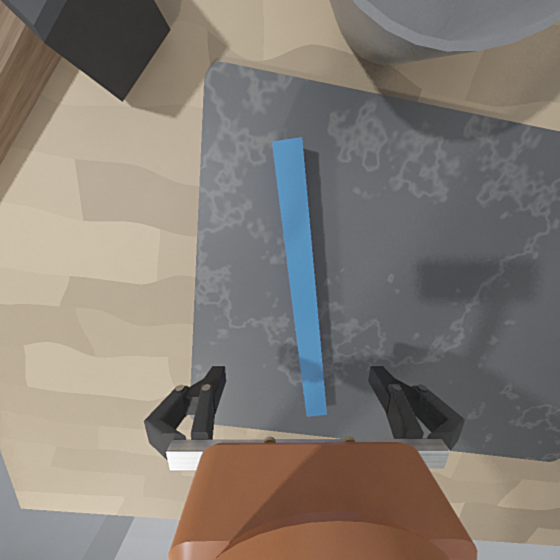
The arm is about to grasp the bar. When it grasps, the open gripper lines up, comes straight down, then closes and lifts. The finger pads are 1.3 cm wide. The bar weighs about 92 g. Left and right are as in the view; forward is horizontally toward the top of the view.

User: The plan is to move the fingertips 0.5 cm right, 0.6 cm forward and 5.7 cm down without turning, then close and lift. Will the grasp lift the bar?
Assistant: Yes.

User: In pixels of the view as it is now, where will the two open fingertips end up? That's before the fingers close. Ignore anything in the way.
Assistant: (245, 324) and (349, 324)

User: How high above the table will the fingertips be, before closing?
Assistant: 0.7 cm

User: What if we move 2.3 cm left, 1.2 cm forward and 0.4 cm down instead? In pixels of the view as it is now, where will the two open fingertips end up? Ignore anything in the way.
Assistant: (193, 355) and (336, 355)

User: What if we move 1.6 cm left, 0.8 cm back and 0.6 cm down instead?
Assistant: (206, 377) and (342, 377)
